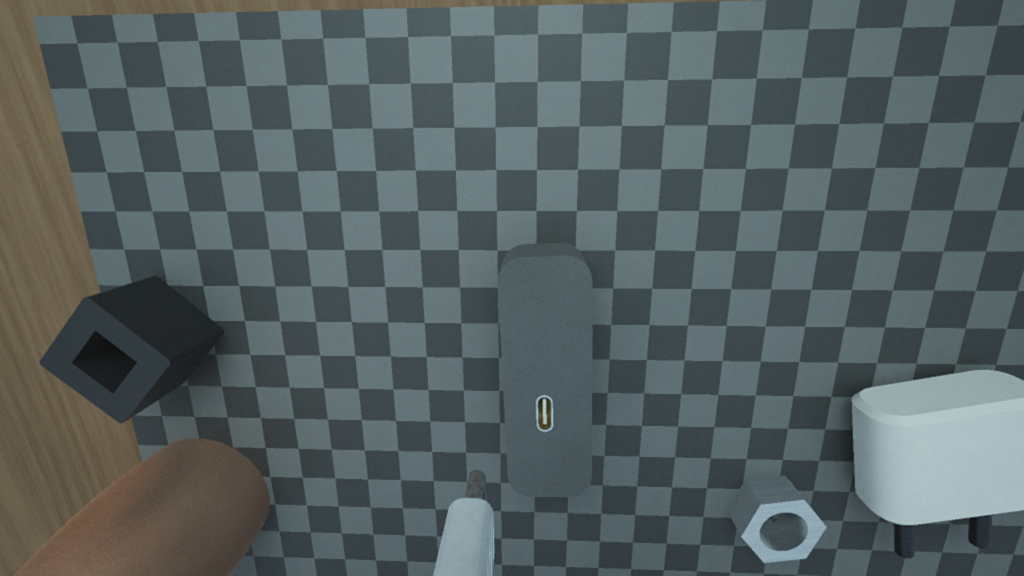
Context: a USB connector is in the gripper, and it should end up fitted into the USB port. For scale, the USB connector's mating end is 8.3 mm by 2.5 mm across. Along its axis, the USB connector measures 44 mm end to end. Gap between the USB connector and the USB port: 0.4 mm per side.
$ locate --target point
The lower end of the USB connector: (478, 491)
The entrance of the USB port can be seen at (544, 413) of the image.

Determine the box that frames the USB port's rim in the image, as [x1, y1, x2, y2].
[537, 396, 551, 430]

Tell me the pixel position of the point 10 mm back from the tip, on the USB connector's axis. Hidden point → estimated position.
(469, 546)

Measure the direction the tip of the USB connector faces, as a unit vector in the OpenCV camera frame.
[0.05, -0.31, 0.95]

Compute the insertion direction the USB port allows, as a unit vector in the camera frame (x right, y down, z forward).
[0.05, -0.27, 0.96]

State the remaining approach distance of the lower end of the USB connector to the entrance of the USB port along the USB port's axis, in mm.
43.5 mm

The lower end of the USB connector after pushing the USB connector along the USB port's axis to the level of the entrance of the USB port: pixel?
(498, 367)

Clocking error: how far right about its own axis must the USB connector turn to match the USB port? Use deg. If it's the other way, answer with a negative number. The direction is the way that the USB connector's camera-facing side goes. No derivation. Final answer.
-2

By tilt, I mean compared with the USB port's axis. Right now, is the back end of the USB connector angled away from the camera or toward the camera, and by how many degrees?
Away from the camera, 2 degrees

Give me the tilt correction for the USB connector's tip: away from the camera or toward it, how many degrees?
Away from the camera, 2°

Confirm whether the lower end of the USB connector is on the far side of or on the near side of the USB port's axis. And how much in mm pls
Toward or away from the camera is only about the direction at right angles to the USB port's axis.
Near side, 11.5 mm

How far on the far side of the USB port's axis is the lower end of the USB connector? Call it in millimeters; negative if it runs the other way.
-11.5
